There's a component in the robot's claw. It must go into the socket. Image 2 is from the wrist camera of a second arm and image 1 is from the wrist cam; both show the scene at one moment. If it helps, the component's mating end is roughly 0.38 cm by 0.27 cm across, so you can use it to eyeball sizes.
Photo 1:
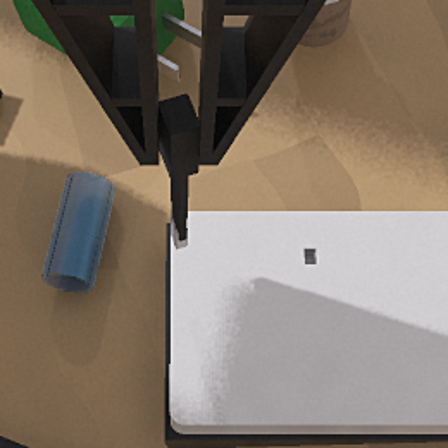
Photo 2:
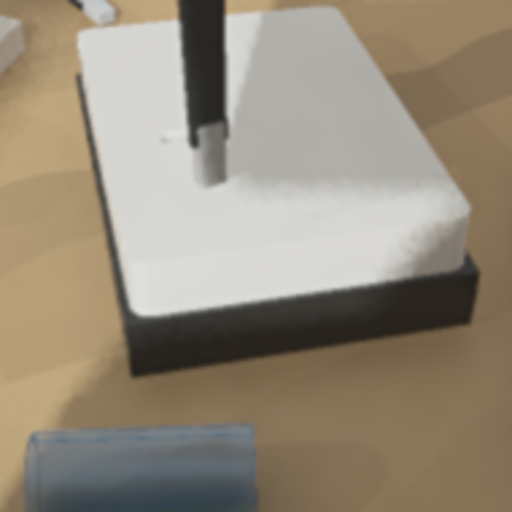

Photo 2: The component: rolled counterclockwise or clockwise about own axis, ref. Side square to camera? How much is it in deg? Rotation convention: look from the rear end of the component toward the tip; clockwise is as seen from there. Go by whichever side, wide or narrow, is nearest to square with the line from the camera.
Hard to tell from this view: probably between 2° clockwise and 44° counterclockwise. A closer look or another angle would help.
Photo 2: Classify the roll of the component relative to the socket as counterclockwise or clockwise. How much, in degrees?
Can't tell exactly from this view: probably between 10° counterclockwise and 37° counterclockwise. I'd look again from closer, or from another side.
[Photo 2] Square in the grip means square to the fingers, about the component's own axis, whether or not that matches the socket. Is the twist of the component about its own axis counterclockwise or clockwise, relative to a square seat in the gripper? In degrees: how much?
Hard to tell from this view: somewhere between 1° clockwise and 27° counterclockwise. I'd look again from closer, or from another side.
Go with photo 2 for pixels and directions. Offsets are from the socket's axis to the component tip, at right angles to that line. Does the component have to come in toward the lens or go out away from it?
out
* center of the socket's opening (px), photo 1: [310, 256]
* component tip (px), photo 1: [179, 241]
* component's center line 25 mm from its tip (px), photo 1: [179, 191]
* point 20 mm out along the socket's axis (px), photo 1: [323, 220]
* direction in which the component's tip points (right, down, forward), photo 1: [0.00, 0.45, 0.89]
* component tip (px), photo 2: [210, 181]
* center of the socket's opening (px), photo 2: [173, 136]
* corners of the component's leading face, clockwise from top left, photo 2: [193, 181], [217, 173], [227, 182], [203, 190]
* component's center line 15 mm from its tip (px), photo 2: [205, 83]
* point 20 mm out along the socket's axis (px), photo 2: [165, 23]
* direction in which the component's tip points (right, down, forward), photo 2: [-0.01, 0.79, 0.62]
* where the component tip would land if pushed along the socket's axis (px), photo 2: [213, 244]
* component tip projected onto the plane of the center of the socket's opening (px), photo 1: [179, 258]
